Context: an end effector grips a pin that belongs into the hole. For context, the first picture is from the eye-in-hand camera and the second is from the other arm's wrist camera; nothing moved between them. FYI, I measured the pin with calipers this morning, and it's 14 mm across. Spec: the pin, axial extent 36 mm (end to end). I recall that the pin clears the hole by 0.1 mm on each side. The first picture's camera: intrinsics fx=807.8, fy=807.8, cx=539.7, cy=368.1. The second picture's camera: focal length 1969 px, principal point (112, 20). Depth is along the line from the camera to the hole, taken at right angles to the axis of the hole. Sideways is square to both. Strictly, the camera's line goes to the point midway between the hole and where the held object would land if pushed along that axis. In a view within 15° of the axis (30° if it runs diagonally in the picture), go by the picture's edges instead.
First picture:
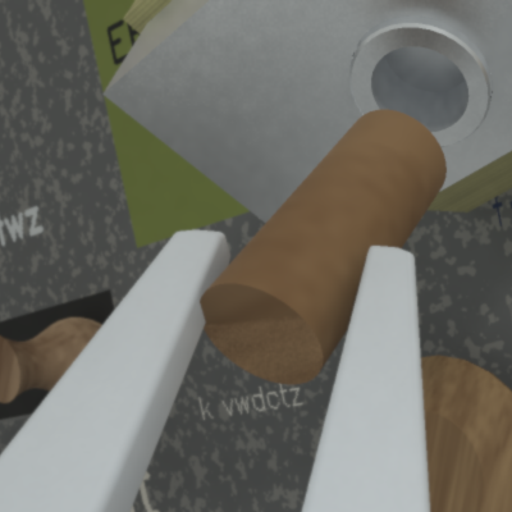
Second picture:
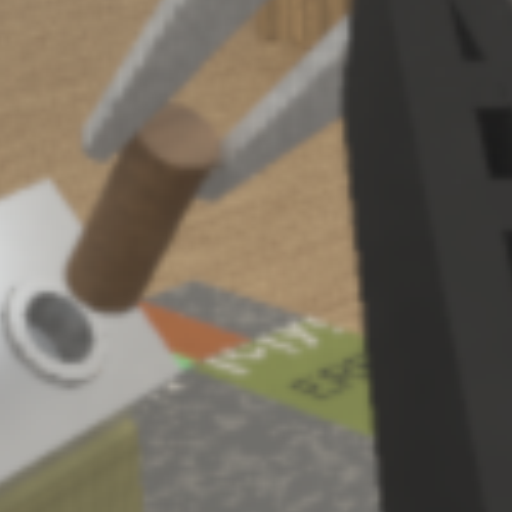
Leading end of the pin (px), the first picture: (397, 158)
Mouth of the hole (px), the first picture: (420, 91)
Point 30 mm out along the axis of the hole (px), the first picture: (388, 233)
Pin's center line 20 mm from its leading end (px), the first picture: (331, 244)
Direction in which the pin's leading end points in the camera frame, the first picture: [0.27, -0.69, 0.68]
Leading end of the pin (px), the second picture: (103, 282)
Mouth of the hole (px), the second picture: (59, 327)
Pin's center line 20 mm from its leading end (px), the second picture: (143, 203)
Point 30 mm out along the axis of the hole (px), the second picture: (157, 238)
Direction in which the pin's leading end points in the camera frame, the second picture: [-0.33, 0.72, 0.62]
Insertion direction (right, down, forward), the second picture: [-0.55, 0.58, 0.60]
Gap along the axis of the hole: 15.3 mm
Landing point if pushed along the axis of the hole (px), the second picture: (54, 326)
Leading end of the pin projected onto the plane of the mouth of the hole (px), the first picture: (413, 91)

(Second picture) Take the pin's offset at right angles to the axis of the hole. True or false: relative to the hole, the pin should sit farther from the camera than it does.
True

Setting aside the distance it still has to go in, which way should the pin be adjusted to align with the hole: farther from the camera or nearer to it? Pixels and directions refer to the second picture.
Farther

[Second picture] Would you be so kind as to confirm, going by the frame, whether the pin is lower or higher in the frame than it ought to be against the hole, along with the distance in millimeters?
Higher, 0.7 mm

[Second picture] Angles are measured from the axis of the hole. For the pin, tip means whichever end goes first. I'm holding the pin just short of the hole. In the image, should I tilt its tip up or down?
Up

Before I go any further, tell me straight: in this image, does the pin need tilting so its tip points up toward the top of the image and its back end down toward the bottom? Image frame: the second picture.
Yes

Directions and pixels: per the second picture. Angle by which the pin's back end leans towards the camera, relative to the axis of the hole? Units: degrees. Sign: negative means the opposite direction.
5

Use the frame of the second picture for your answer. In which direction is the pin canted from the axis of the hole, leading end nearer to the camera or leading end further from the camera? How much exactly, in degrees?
5° further

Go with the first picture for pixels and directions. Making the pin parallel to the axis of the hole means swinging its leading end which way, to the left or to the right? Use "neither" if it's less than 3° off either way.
Left

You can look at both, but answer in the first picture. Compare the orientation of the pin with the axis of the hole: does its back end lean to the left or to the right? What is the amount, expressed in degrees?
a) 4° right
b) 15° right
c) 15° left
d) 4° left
c
